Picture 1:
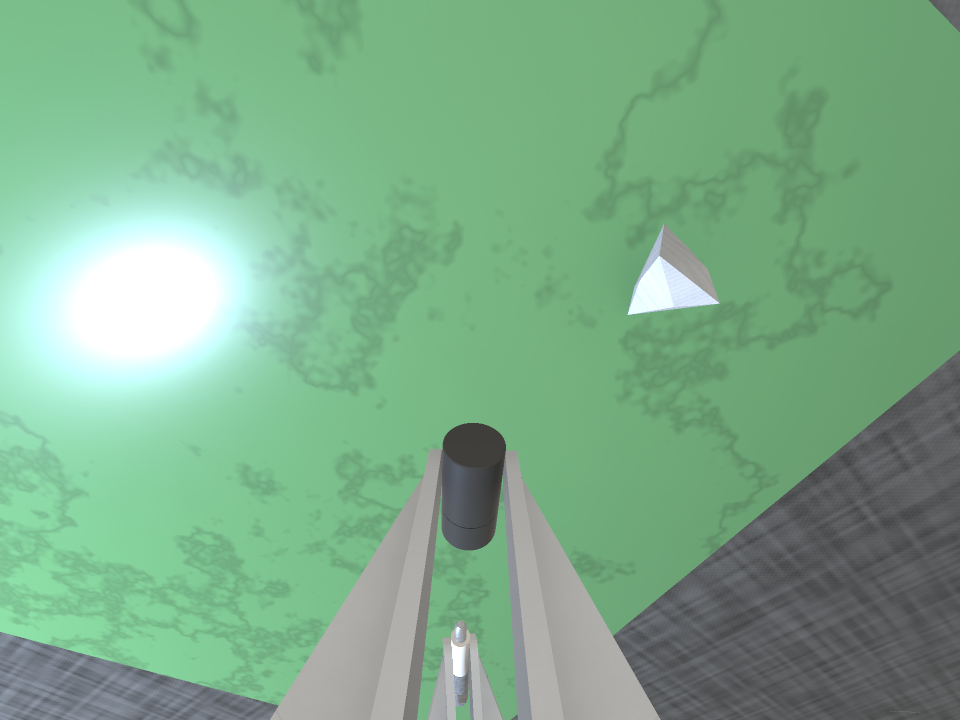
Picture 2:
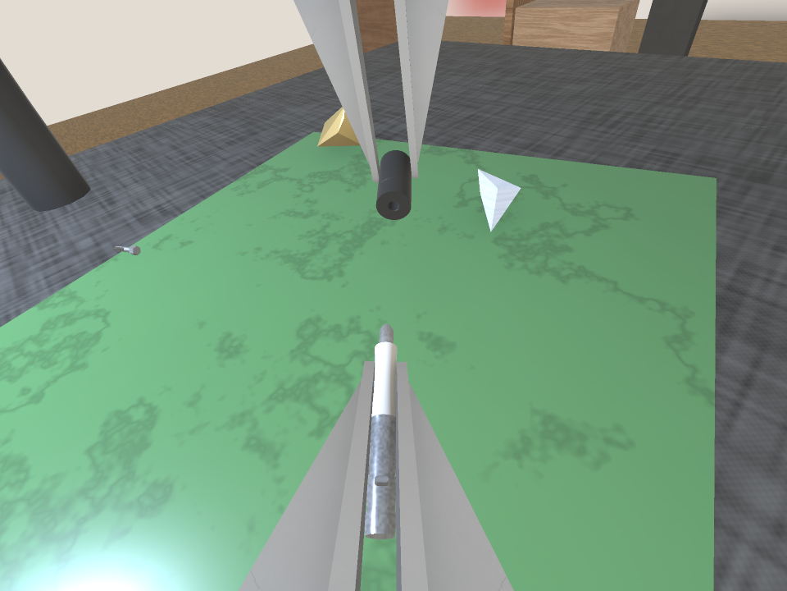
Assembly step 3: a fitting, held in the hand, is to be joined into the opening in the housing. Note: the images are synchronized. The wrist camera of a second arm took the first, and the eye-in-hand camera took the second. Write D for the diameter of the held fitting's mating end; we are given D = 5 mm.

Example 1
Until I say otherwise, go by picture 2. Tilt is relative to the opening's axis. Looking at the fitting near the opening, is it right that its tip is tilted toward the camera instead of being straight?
No

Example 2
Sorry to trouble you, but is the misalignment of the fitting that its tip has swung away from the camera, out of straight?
Yes

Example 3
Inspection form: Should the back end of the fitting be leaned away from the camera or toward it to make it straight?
The back end should be leaned 3° away from the camera.

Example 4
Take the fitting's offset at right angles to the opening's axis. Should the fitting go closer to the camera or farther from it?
Closer
